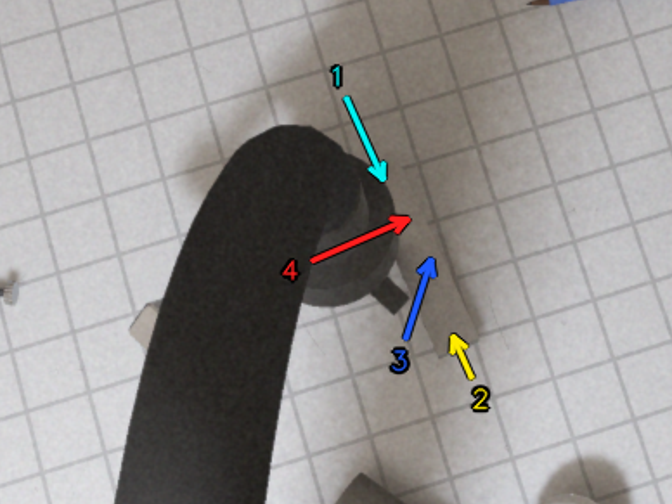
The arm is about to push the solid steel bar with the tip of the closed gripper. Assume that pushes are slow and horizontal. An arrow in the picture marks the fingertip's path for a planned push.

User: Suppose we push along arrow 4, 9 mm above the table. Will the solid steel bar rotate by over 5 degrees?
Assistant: Yes.
